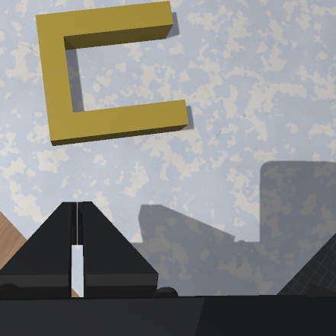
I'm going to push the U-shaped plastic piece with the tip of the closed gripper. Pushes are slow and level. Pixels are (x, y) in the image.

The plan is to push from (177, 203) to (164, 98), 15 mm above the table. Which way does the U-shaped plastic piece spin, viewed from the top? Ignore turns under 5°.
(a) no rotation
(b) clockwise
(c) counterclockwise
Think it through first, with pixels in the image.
In the image, it goes mostly up.
The center of mass is at (98, 76).
The push's line passes right of the center of mass.
Pushing up, right of the center of mass, turns it counterclockwise.
Answer: c
